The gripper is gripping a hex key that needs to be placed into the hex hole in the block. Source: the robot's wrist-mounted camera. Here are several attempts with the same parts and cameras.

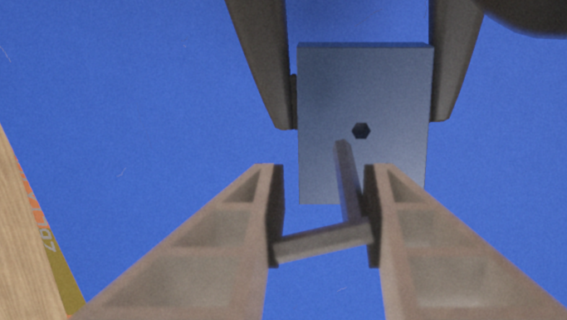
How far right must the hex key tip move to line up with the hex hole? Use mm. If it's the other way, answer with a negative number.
5.7

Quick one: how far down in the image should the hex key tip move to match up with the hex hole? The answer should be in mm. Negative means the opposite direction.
-0.2

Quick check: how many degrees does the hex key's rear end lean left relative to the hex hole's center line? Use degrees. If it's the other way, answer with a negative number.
-2
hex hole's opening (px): (361, 131)

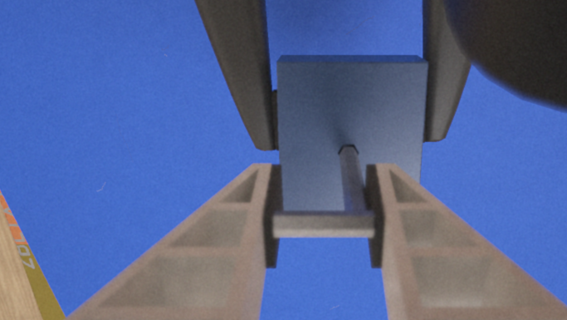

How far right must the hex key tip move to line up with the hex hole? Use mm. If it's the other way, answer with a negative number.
0.0

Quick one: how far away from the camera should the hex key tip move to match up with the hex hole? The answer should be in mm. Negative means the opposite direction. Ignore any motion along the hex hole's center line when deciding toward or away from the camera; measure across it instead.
0.0

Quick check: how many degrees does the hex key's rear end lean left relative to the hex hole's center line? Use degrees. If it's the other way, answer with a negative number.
0
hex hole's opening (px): (348, 153)

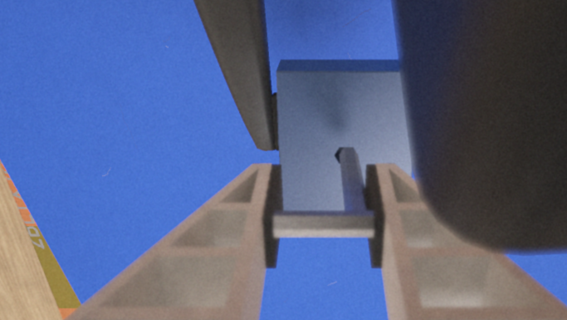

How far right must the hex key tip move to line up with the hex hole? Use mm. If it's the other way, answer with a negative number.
-1.1

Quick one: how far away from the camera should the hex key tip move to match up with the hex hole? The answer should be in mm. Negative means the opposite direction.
3.4
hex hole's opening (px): (344, 155)

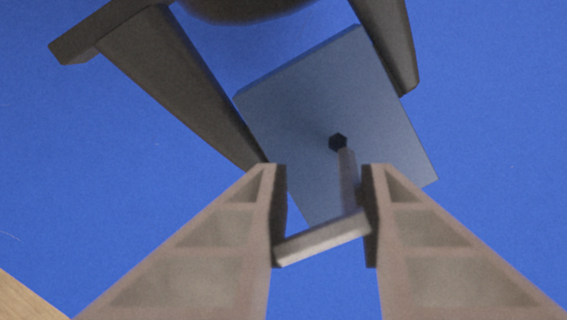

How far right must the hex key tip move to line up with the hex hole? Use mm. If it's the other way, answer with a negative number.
-1.7

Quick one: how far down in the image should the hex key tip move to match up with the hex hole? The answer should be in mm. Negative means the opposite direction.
-2.3

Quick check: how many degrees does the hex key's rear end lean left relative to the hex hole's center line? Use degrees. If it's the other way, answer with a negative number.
3
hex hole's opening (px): (337, 142)

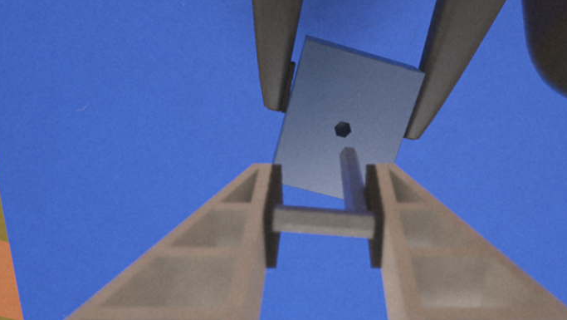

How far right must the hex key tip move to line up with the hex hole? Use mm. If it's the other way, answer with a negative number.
0.7

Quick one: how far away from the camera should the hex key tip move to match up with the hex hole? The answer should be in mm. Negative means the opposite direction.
1.3

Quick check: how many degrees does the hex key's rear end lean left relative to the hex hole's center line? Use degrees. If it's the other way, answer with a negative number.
3
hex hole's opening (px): (342, 129)
